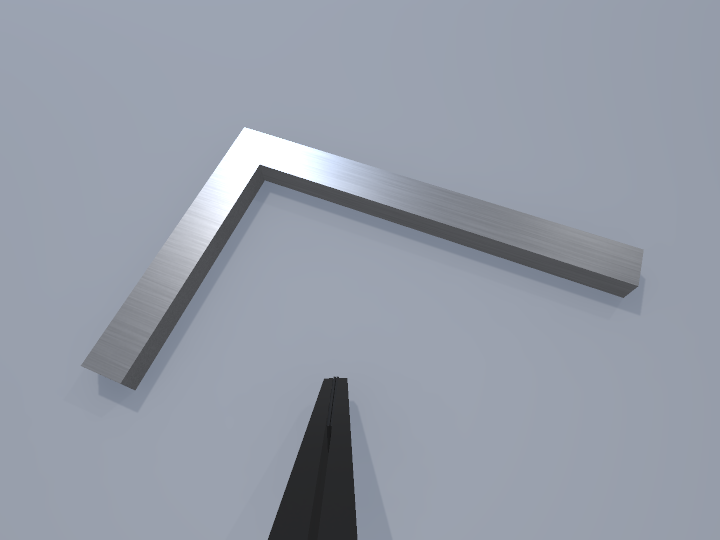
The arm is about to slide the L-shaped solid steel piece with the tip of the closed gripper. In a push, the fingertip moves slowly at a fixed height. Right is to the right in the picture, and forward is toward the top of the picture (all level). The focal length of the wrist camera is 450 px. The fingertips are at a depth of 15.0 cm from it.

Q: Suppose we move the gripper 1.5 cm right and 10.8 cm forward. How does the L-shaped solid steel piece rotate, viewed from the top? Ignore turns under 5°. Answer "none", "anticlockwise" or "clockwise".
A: anticlockwise

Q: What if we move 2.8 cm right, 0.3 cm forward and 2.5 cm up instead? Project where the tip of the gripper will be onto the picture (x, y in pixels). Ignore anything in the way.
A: (429, 358)
